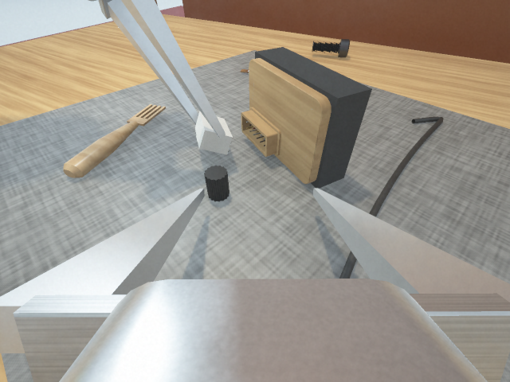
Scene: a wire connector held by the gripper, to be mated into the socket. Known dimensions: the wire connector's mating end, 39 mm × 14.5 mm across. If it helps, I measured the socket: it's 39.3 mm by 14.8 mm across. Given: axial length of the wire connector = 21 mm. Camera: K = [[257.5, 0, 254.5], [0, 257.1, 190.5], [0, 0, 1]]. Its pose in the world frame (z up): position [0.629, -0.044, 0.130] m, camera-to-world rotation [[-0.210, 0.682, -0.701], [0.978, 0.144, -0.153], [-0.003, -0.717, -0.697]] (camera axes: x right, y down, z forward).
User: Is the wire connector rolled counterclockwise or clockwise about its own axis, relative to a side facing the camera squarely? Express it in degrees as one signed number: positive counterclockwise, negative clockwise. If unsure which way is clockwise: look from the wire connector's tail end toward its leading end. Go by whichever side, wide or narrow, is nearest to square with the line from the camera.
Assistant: -20
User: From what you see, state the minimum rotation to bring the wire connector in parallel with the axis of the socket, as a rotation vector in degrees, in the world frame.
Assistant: [18, 16, 16]
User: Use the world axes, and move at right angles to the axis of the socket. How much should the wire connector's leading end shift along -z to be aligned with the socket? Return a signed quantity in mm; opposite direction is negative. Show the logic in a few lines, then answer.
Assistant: Move toward the bottom of the picture ≈ 4.7 mm, along [0.43, 0.37, -0.83]
Move to the far side ≈ -4.6 mm, along [-0.63, -0.54, -0.56]
z: 4.7 × -0.83 + -4.6 × -0.56 = -1.3 mm
Final answer: +1.3
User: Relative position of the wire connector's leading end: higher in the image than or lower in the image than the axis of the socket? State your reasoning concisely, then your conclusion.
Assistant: Leading end at (225, 135), socket at (253, 134)
Gap along the axis ≈ 21.4 mm
Pushed straight in, it lands at (249, 129)
Its miss has a component of 5.8 px toward the top of the picture
Scale that way ≈ 1.25 px/mm
Offset = 5.8 / 1.25 = 4.6 mm
Final answer: higher
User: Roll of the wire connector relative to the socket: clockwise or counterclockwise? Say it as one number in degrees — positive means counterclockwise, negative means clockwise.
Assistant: +5
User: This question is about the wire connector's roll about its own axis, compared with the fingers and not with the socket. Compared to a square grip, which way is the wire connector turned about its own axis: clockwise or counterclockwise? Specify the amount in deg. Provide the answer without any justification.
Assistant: clockwise, 23°
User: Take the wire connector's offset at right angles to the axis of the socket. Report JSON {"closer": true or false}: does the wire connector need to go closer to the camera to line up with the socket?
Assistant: {"closer": true}
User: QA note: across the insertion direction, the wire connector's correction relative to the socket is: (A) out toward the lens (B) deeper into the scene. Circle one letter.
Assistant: A
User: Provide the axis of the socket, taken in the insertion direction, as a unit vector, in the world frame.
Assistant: [-0.65, 0.76, 0.00]
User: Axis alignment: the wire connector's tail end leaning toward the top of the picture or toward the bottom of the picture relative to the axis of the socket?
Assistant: up
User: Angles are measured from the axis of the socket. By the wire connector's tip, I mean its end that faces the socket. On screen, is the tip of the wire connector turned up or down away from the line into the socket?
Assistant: down
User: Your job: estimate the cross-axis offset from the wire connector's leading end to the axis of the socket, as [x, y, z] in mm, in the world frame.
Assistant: [4.8, 4.2, -1.3]
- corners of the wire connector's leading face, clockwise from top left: (224, 118), (233, 137), (227, 154), (219, 134)
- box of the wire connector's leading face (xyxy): [219, 118, 233, 154]
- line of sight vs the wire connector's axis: 75°
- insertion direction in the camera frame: [0.88, -0.33, 0.34]
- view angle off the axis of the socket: 67°
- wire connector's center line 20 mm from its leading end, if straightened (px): (201, 142)
